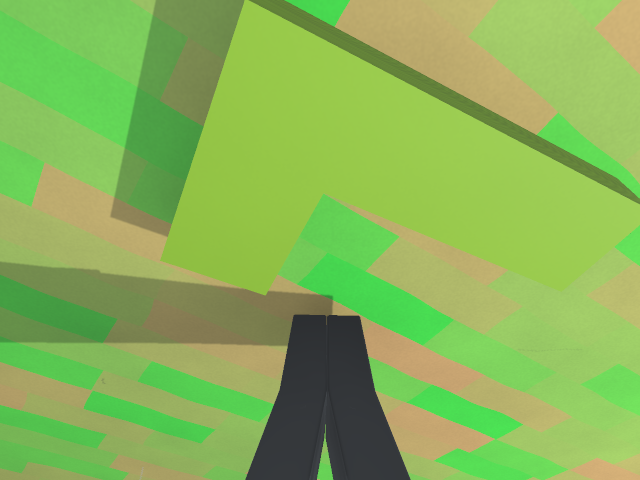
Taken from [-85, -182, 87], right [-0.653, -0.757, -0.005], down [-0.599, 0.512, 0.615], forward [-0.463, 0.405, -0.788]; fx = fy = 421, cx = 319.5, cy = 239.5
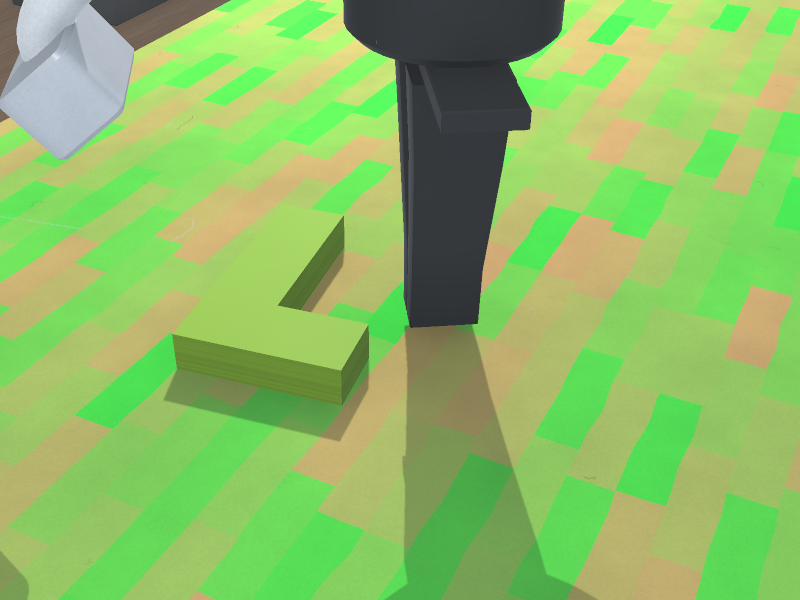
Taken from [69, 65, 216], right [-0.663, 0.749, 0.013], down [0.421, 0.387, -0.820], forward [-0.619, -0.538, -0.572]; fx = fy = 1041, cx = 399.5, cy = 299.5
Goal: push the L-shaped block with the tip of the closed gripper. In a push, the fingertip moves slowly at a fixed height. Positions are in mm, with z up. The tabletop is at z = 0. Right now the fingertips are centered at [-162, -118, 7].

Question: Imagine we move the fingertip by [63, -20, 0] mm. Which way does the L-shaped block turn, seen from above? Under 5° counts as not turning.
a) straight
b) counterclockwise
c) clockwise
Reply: c

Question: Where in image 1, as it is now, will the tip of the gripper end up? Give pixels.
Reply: [205, 154]
